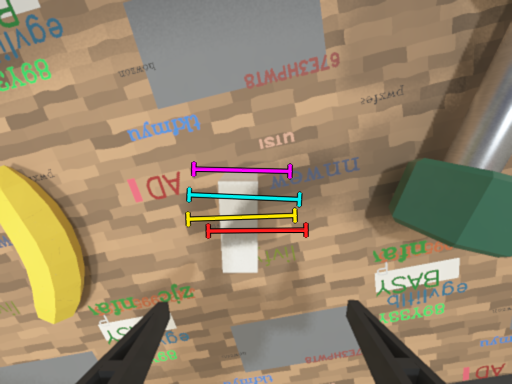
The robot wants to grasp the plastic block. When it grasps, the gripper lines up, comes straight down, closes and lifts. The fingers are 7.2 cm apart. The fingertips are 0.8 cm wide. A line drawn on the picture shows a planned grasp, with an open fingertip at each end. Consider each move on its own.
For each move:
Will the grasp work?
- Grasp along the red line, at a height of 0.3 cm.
Yes.
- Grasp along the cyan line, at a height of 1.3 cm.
Yes.
